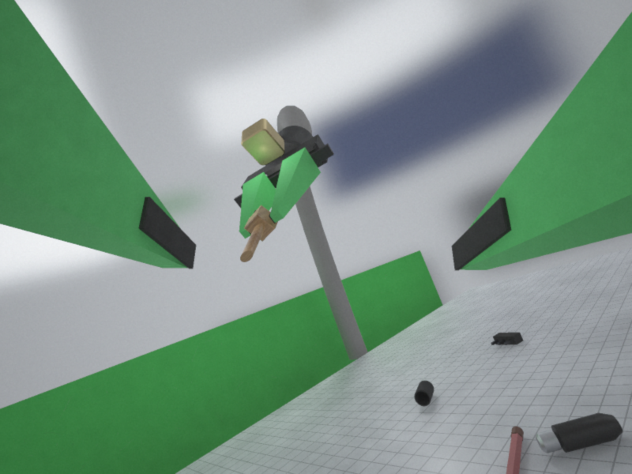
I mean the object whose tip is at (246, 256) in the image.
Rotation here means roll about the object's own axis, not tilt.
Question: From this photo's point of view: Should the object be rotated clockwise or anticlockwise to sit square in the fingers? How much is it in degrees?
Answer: 18° clockwise
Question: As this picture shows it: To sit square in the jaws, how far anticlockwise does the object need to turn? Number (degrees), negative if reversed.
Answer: -18
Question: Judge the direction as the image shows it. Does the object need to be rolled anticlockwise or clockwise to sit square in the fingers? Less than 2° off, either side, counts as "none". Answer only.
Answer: clockwise
